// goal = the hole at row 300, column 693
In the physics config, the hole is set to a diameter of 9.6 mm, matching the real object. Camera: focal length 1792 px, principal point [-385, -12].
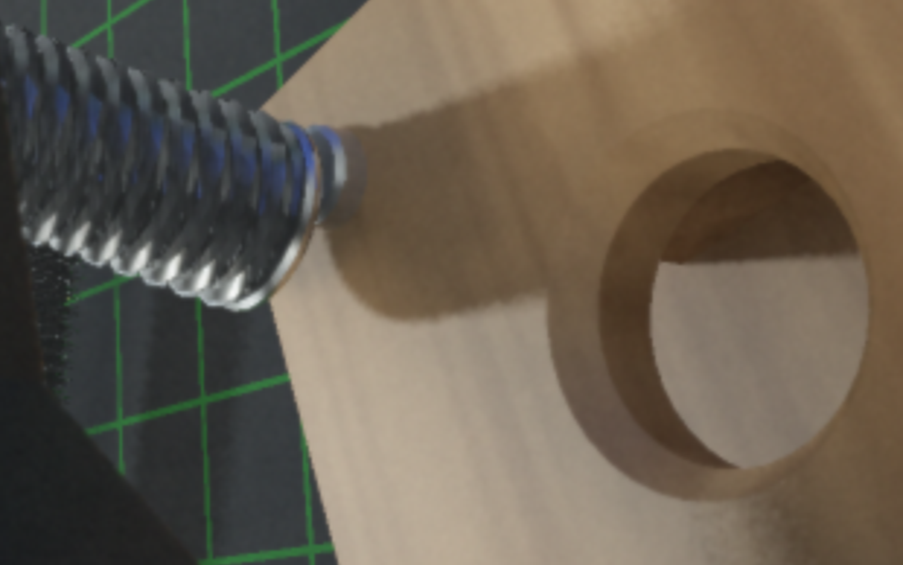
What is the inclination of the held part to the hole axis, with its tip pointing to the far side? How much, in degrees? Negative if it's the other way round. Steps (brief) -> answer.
If it were straight, the held part would be seen about 56° from end-on
It's seen about 62° from end-on
Its back end leans 62 - 56 = 6° to the far side, so its tip points to the near side
=> -6
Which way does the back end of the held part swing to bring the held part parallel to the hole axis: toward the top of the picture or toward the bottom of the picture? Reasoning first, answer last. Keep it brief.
Tip at [267, 218]
10 mm back along its center line: [34, 138]
If it were straight, that would be at [37, 176]
The difference has a component of 38.1 px toward the top of the picture
At about 26.12 px/mm, that's 38.1 / 26.12 = 1.5 mm
Its back end leans asin(1.5 / 10) = 9° that way, so its tip points toward the bottom of the picture
=> down
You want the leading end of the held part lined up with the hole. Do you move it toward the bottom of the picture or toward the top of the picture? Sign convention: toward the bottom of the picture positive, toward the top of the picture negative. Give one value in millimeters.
0.2
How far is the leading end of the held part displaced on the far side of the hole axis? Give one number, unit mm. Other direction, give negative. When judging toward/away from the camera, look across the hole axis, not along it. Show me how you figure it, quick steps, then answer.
Tip at [267, 218], hole at [693, 300]
Gap along the axis ≈ 2.7 mm
Pushed straight in, it lands at [326, 229]
Its miss has a component of 365.8 px to the far side
Scale that way ≈ 20.57 px/mm
Offset = 365.8 / 20.57 = 17.8 mm
=> 17.8
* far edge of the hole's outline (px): [572, 278]
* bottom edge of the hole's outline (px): [670, 460]
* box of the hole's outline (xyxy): [571, 143, 836, 464]
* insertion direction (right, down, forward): [0.96, 0.19, 0.22]
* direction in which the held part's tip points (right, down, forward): [0.94, 0.33, 0.11]
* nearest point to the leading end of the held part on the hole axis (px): [618, 287]
